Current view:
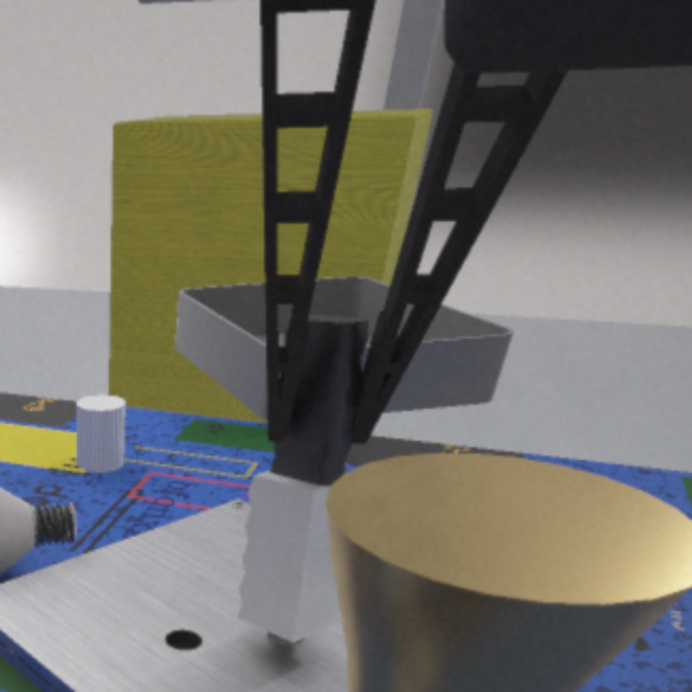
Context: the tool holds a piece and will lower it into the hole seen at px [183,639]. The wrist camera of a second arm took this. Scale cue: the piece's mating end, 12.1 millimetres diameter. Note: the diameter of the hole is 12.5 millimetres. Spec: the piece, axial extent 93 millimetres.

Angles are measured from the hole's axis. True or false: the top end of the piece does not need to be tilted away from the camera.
True

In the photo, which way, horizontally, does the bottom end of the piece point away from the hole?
Right

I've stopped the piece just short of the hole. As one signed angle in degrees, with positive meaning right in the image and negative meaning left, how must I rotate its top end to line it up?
2°

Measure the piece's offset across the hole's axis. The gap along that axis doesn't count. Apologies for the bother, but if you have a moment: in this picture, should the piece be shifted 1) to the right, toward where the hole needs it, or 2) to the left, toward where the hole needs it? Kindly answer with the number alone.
2

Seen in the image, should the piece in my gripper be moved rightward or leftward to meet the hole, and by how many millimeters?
Leftward, 32.3 mm
